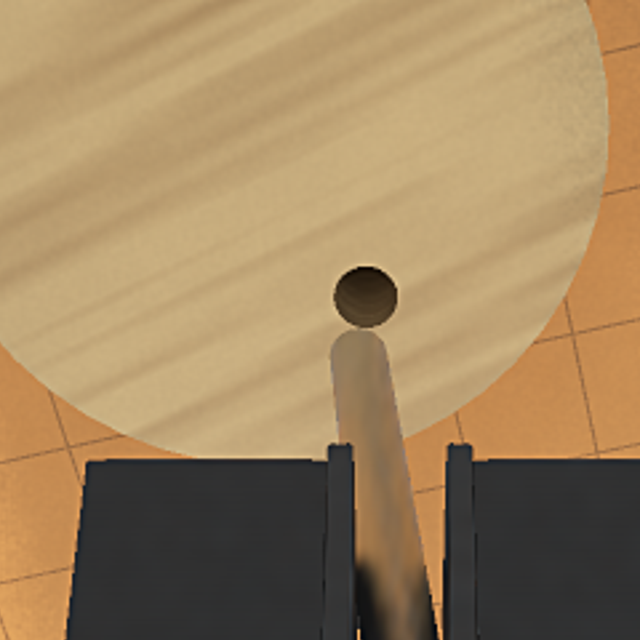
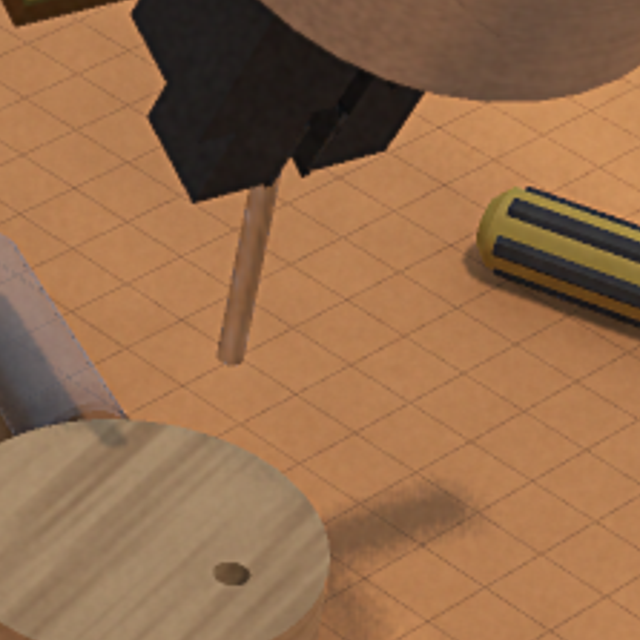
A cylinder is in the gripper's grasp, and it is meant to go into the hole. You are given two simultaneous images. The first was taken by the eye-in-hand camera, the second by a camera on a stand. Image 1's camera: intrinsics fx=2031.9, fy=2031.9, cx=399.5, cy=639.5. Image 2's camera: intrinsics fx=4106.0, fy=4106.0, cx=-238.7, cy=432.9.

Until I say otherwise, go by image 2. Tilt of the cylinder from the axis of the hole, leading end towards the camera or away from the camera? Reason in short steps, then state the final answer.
If it were straight, the cylinder would be seen about 54° from end-on
It's seen about 57° from end-on
Its tail end leans 57 - 54 = 3° away from the camera, so its leading end points towards the camera
=> Towards

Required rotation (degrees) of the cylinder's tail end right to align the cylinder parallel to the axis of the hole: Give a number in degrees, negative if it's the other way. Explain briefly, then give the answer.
Leading end at (229, 359)
30 mm back along its center line: (261, 198)
If it were straight, that would be at (250, 201)
The difference has a component of 10.8 px right
At about 6.61 px/mm, that's 10.8 / 6.61 = 1.6 mm
Its tail end leans asin(1.6 / 30) = 3° that way, so its leading end points left
=> -3

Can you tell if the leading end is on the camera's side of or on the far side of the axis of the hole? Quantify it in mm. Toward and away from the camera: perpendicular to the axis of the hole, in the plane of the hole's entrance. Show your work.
Image 2: leading end at (229, 359), hole at (231, 573)
Image 1: leading end at (358, 354), hole at (365, 297)
Let g be the gap along the axis, d the offset away from image 2's camera, and s the offset to the right in image 2
s ≈ -4.8 mm
In image 2 it looks 33.2 mm out along the axis: 0.78 g + 0.63 d = 33.2
In image 1 it looks 4.3 mm out along the axis: 0.32 g - 0.79 d + 0.53 s = 4.3
Solving: g = 37.3 mm, d = 6.5 mm
=> Far side, 6.5 mm

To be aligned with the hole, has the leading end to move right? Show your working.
Leading end at (229, 359), hole at (231, 573)
Gap along the axis ≈ 37.5 mm
Pushed straight in, it lands at (205, 545)
Its miss has a component of 29.7 px left
Scale that way ≈ 6.23 px/mm
Offset = 29.7 / 6.23 = 4.8 mm
=> Yes
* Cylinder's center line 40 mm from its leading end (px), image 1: (392, 587)
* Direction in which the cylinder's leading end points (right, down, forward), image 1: [-0.07, -0.47, 0.88]
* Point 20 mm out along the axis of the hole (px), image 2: (244, 476)
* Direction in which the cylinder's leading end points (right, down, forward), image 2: [-0.10, 0.81, 0.58]
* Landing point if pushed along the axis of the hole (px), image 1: (365, 214)

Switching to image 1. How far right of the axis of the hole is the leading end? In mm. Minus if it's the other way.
-0.4
